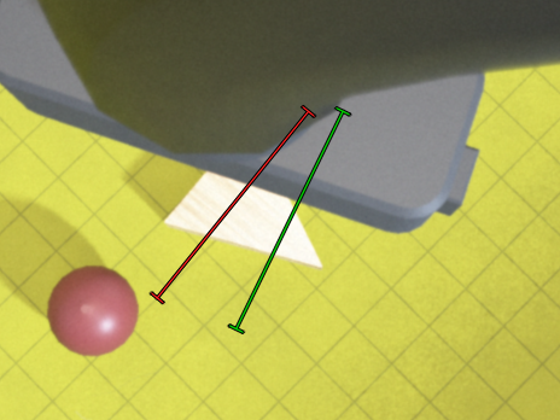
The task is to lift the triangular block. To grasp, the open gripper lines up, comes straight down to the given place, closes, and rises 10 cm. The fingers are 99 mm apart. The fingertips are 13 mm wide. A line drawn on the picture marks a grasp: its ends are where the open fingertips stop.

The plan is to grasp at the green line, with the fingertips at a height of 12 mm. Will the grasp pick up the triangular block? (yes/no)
yes
